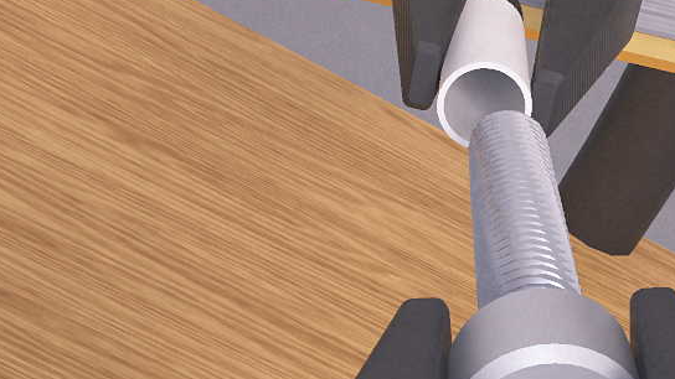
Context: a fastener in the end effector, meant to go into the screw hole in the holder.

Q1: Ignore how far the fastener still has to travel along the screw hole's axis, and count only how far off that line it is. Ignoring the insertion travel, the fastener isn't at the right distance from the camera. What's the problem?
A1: It's too far from the camera.

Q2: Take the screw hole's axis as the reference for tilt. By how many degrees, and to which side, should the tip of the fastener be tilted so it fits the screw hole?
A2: 2° to the right

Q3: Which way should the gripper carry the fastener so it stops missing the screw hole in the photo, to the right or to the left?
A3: It should carry it to the left.
